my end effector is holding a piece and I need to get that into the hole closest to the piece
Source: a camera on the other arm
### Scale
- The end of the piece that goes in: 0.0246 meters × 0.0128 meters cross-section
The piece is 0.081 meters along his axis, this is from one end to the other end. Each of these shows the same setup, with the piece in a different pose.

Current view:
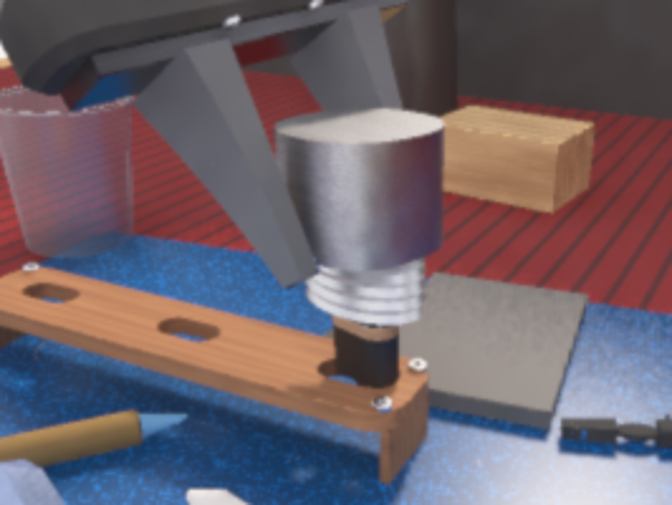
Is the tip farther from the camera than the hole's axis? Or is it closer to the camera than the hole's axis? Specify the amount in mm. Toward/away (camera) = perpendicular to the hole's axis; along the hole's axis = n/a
Closer, 1.9 mm
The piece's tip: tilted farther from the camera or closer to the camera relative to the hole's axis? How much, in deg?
Closer, 2 deg
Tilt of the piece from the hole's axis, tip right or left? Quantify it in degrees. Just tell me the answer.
Right, 2 deg
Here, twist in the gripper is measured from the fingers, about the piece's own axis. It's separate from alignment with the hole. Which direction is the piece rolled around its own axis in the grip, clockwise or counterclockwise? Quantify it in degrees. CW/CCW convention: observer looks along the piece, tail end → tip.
Clockwise, 7 deg

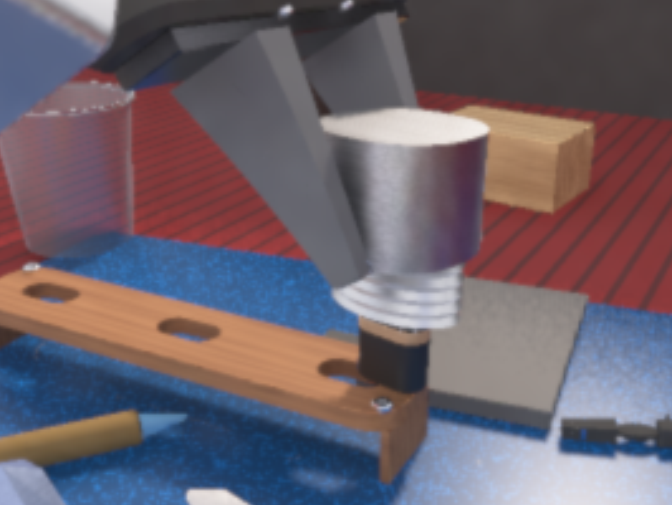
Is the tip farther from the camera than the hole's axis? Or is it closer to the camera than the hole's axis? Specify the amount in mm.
Closer, 6.6 mm
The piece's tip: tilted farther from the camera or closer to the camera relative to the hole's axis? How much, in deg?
Closer, 2 deg
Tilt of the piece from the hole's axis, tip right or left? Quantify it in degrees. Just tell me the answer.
Left, 1 deg
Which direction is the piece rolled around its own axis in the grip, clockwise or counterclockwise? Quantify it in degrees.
Clockwise, 13 deg

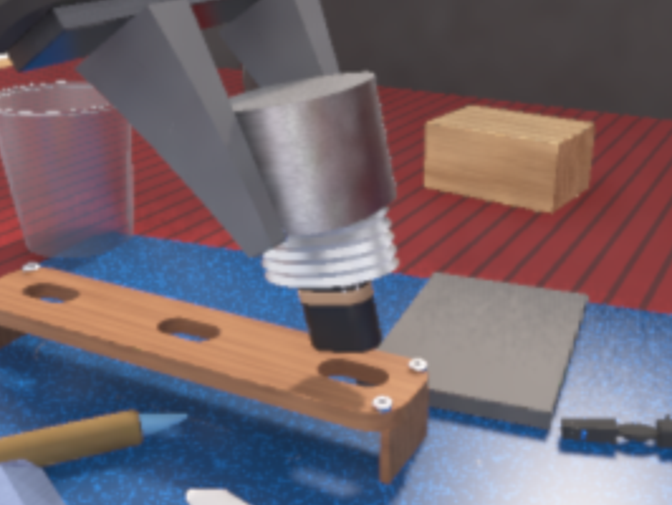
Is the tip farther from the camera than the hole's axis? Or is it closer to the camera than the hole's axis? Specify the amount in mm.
Closer, 1.2 mm
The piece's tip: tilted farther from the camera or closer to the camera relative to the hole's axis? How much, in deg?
Closer, 4 deg
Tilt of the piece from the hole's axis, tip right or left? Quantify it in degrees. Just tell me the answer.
Right, 11 deg
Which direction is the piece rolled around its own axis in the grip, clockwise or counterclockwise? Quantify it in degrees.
0 deg

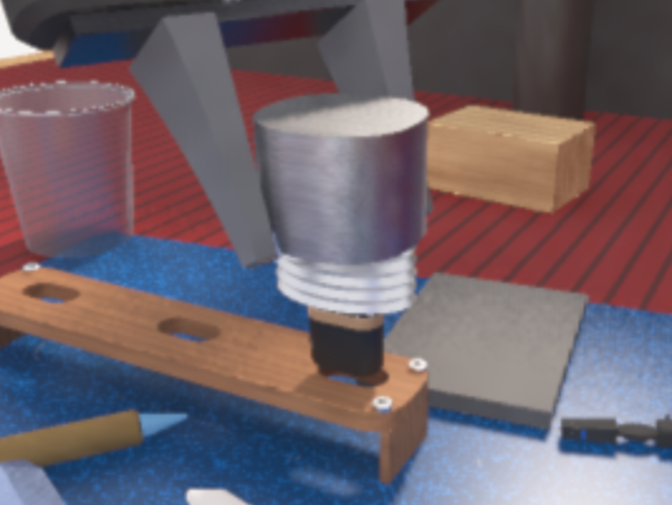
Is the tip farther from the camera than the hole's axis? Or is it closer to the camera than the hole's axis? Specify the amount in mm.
Closer, 2.8 mm
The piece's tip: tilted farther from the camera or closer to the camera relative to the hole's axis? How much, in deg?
Farther, 1 deg
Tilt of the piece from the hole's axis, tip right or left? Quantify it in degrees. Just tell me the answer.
Right, 1 deg
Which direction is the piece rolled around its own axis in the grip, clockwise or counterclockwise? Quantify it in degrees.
Counterclockwise, 27 deg
